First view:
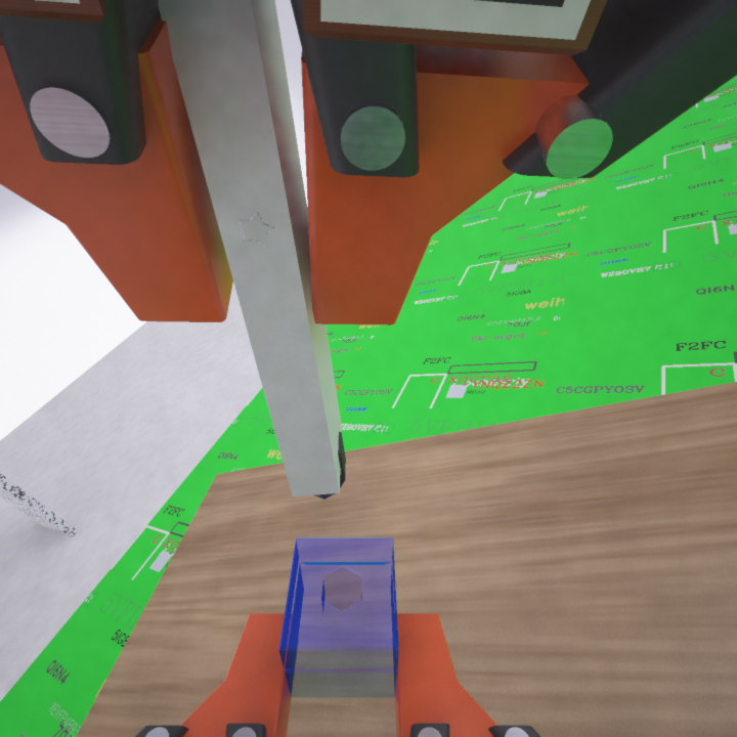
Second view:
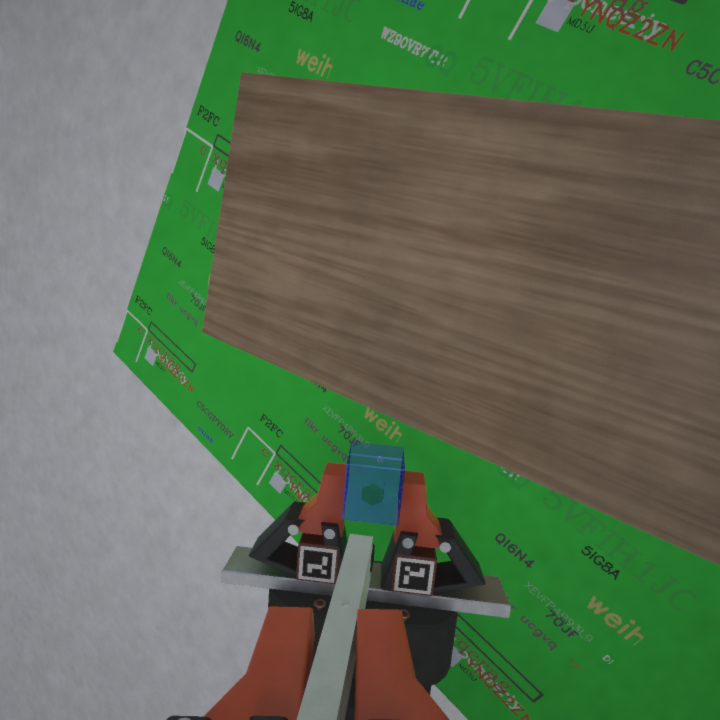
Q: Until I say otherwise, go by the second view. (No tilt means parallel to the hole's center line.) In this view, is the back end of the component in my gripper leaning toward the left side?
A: Yes
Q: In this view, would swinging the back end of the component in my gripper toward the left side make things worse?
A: Yes
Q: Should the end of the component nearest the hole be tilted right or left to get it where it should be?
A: left
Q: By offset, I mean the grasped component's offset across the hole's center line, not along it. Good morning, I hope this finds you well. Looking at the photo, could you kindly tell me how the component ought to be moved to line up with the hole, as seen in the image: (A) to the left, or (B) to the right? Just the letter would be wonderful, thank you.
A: B
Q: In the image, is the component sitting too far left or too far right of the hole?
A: Left
